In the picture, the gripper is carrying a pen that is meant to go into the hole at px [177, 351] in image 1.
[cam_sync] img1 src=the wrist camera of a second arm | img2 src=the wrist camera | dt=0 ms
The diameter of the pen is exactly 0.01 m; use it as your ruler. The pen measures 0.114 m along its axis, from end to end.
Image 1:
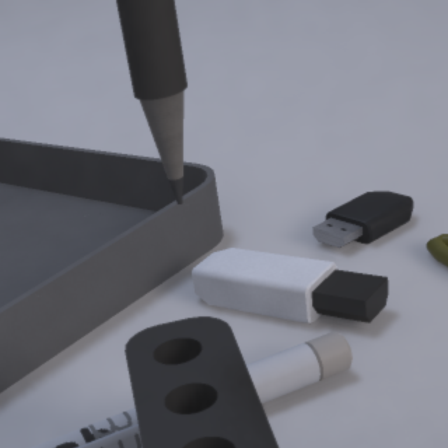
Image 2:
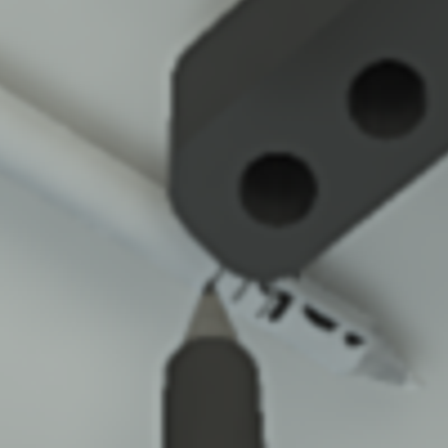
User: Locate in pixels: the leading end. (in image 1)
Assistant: (180, 203)
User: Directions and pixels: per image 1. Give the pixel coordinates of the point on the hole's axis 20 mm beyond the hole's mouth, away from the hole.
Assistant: (160, 265)
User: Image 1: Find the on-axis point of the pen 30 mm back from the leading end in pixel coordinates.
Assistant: (153, 46)
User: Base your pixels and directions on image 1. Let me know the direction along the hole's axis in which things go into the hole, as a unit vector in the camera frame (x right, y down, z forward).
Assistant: [0.19, 0.81, 0.55]
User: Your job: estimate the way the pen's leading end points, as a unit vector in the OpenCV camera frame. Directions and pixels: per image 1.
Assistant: [0.19, 0.81, 0.55]
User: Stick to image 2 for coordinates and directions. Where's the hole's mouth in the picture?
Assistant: (277, 190)
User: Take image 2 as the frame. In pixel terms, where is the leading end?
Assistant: (209, 284)
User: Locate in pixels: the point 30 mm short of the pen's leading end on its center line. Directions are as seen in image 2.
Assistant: (212, 417)
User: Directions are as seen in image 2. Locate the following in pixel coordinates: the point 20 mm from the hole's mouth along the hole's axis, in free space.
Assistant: (285, 255)
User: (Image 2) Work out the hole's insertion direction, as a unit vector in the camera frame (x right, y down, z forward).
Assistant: [-0.10, -0.60, 0.80]
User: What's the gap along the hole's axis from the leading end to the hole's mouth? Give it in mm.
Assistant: 28.9 mm
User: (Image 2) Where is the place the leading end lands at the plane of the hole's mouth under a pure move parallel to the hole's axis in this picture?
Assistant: (207, 186)
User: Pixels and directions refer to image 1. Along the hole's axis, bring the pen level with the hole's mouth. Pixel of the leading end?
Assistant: (201, 329)
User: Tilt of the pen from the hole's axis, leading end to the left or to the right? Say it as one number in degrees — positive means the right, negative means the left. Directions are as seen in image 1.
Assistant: 0
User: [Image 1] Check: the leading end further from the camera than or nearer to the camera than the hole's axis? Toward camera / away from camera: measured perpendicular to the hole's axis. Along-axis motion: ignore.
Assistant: further
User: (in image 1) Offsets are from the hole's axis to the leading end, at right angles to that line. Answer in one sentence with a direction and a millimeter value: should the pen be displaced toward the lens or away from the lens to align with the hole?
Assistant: It should be displaced 7.0 mm toward the lens.
